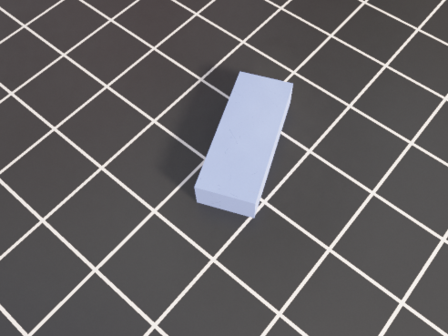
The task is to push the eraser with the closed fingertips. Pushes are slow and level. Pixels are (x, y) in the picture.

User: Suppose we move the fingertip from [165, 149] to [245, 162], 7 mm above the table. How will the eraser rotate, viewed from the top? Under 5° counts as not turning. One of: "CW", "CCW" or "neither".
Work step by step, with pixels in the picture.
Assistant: In the picture, it goes mostly right.
The center of mass is at [246, 140].
The push's line passes below the center of mass.
Pushing right, below the center of mass, turns it counterclockwise.
Answer: CCW
